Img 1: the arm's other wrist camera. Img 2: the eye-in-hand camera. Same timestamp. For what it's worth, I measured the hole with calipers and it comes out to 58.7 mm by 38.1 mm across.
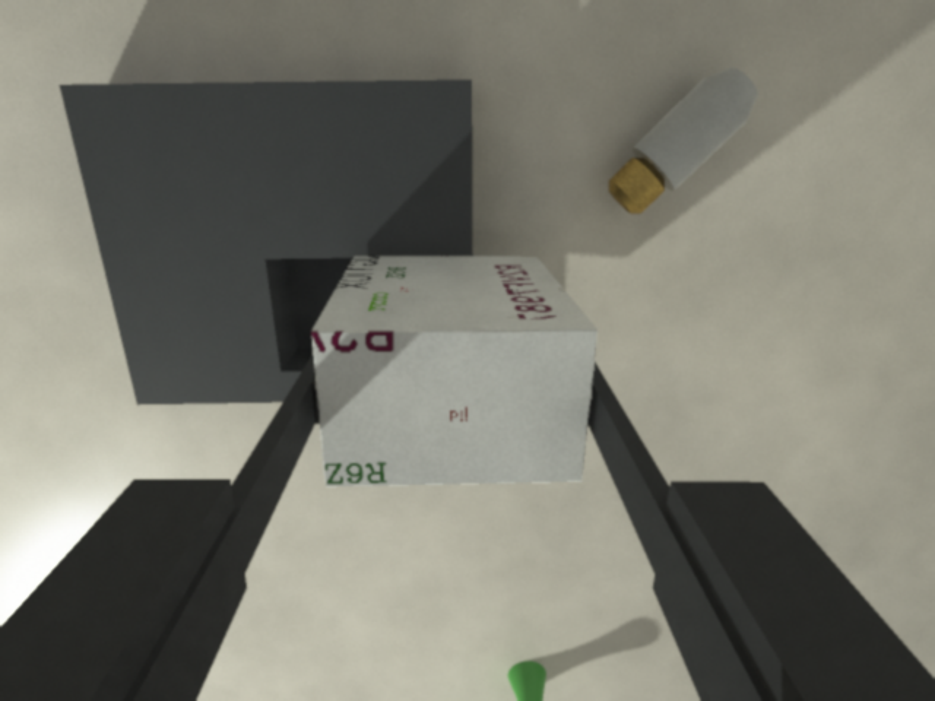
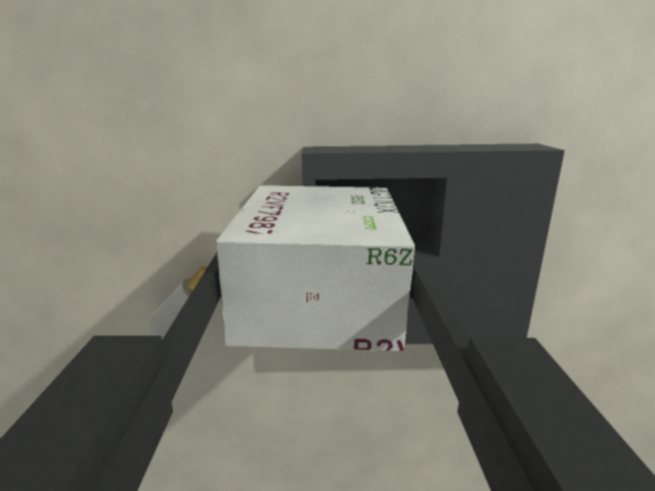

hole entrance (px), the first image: (364, 316)
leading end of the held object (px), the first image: (446, 311)
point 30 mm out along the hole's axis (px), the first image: (348, 349)
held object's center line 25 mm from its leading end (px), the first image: (448, 337)
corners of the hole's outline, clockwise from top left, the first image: (265, 259), (454, 256), (456, 369), (280, 371)
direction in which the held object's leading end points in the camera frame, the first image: [-0.06, -0.36, 0.93]
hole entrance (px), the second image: (379, 219)
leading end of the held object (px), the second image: (322, 224)
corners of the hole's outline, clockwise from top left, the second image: (315, 179), (447, 177), (439, 256), (316, 258)
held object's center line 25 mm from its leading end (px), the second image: (320, 244)
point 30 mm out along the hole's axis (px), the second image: (390, 242)
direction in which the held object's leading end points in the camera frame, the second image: [0.03, -0.37, 0.93]
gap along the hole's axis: 1 mm
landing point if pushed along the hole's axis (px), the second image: (322, 223)
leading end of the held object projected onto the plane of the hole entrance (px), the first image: (446, 310)

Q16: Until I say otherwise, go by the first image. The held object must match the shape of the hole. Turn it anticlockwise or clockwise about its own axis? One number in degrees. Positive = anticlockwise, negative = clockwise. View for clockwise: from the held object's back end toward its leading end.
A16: 1.5

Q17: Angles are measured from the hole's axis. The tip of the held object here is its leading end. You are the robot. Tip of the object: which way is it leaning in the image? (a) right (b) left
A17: b

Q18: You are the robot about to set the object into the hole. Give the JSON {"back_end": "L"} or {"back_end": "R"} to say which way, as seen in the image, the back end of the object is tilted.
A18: {"back_end": "R"}

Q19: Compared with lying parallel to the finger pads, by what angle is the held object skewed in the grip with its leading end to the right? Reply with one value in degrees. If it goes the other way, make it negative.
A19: -2.5

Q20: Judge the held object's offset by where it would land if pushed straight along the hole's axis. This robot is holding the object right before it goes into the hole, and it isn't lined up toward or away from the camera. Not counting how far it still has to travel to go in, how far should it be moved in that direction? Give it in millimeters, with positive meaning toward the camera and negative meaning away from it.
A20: -9 mm

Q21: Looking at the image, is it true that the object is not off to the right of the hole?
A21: No

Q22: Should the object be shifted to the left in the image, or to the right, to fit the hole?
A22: It should be shifted to the left.

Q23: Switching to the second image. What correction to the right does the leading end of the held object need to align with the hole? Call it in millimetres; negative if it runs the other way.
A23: 26

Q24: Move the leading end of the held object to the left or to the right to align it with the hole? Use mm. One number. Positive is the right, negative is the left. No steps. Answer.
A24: 26
